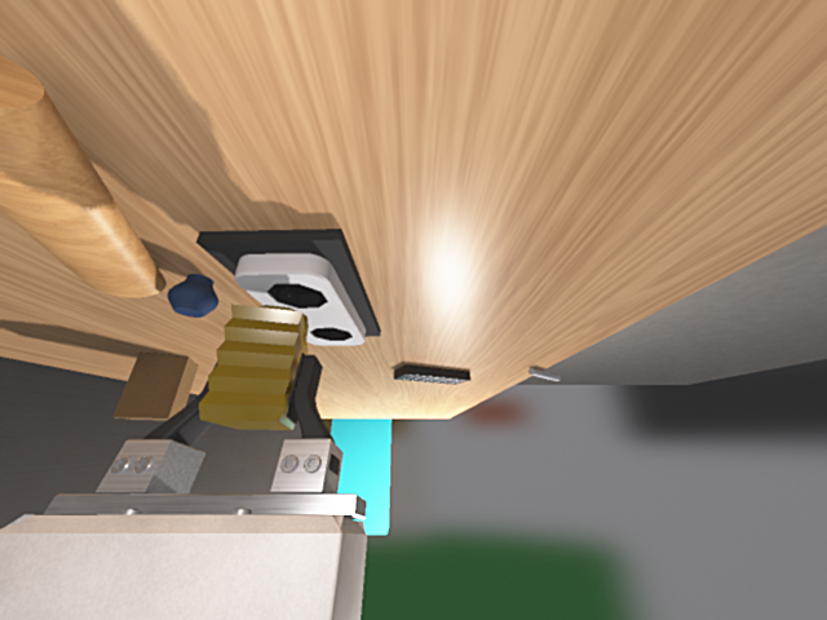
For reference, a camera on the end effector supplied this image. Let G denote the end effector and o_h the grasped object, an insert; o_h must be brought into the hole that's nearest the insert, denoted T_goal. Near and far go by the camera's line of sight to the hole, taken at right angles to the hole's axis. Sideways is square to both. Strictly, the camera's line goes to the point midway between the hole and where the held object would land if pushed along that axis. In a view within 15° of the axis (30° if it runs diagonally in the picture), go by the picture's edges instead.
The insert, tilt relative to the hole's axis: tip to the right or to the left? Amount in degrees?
right, 1°
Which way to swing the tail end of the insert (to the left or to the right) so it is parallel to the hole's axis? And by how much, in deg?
right, 1°
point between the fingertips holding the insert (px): (273, 359)
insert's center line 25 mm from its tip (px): (270, 364)
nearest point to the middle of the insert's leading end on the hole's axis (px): (294, 317)
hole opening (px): (298, 297)
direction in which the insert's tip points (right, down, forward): [-0.01, -0.90, 0.45]
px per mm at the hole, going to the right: 2.0
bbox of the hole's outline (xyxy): [268, 284, 326, 307]
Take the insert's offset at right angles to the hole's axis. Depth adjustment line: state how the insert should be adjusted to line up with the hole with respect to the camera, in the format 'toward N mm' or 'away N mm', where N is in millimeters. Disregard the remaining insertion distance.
toward 3.3 mm
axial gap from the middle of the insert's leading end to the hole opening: 11.7 mm
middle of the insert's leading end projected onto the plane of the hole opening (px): (285, 297)
